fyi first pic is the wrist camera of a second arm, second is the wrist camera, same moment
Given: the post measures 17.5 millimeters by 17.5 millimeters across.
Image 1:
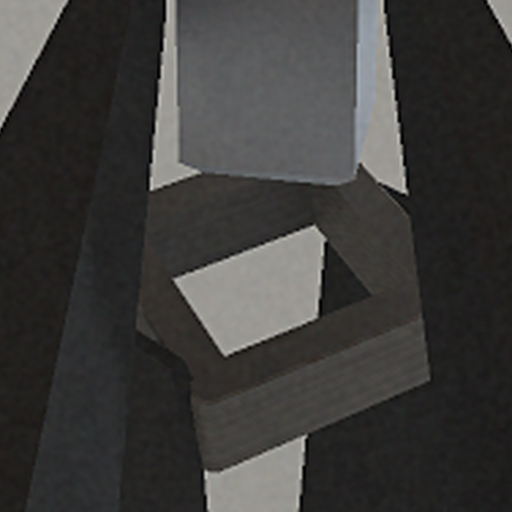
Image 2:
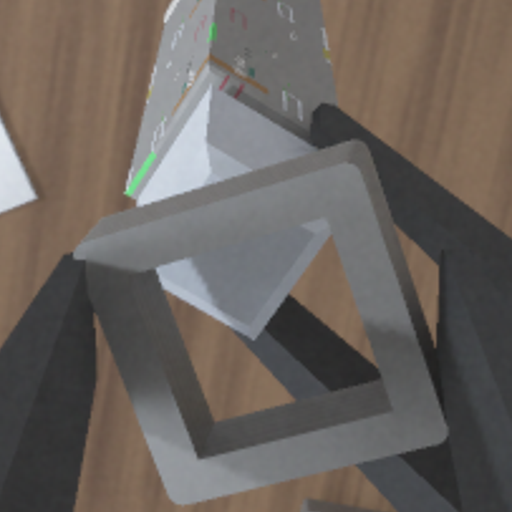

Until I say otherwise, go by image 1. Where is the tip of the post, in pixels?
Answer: (280, 146)
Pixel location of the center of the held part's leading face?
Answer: (271, 250)
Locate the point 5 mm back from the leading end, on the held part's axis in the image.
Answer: (273, 287)
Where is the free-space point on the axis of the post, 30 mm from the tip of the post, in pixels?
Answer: (280, 386)
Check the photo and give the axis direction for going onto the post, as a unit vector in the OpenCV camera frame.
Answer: [-0.01, -0.94, -0.34]
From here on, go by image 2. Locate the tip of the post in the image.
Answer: (230, 251)
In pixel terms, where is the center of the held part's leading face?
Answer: (272, 310)
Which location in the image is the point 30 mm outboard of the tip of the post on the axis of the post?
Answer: (225, 379)
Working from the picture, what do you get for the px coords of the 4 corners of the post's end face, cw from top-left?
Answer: (211, 172), (315, 234), (249, 326), (147, 268)
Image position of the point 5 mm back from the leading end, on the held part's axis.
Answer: (265, 327)
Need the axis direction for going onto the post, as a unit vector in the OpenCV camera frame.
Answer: [0.04, -0.41, 0.91]
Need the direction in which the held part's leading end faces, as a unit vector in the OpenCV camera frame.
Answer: [0.20, -0.33, 0.92]
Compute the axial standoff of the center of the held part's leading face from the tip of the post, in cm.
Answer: 0.92 cm
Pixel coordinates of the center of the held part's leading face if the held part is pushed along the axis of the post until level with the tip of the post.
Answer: (272, 275)
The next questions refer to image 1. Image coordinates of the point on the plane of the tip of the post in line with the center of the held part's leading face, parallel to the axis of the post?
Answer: (271, 172)
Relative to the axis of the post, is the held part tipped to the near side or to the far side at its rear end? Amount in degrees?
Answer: Far side, 10°
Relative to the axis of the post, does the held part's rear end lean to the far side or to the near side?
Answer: Far side
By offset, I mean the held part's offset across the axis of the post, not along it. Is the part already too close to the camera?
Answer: Yes
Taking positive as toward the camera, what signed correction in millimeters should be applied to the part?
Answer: -5.4 mm
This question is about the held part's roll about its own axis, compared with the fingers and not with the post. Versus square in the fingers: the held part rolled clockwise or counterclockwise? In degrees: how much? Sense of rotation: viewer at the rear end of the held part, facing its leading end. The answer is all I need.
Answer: Counterclockwise, 19°
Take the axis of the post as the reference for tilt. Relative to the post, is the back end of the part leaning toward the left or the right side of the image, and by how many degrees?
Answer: Toward the right side, 2 degrees
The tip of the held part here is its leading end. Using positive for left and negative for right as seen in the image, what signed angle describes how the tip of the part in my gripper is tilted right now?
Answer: 2°
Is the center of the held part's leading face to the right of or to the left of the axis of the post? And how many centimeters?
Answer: Left, 0.09 cm
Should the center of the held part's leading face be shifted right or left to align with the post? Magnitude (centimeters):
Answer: Right, 0.09 cm
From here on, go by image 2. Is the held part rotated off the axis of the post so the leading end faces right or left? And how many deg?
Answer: Right, 9°
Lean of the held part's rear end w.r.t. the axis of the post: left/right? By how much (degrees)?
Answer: Left, 9°
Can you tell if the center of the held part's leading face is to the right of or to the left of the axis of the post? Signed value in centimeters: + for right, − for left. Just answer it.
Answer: 0.47
